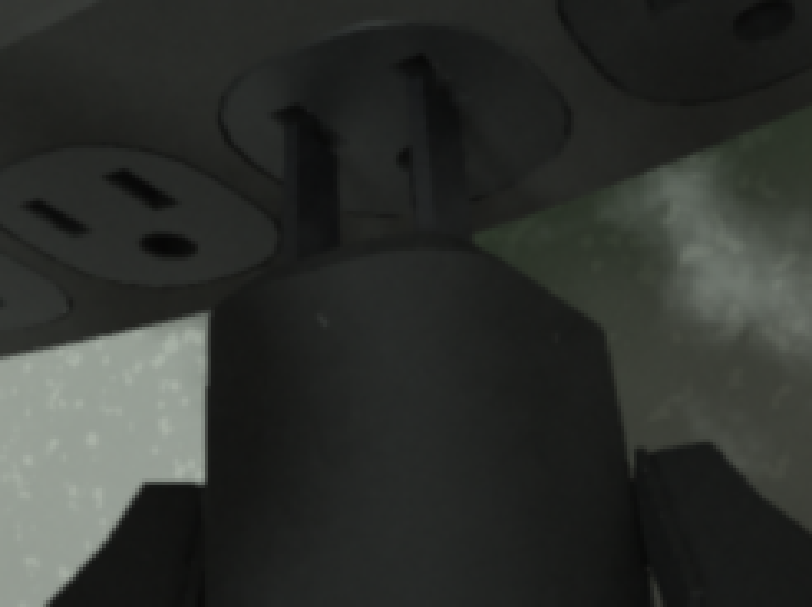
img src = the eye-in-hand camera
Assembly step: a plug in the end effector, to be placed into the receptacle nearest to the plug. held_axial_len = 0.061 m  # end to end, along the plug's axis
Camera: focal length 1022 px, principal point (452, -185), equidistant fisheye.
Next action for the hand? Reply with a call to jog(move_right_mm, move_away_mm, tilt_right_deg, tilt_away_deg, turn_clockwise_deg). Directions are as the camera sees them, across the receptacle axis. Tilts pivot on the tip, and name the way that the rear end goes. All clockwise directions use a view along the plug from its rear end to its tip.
jog(-0.1, -0.2, 0, 0, 0)
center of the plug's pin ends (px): (401, 141)
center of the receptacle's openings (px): (399, 132)
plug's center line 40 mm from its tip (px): (438, 583)
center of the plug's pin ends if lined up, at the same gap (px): (399, 140)
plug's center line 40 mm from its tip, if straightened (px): (437, 583)
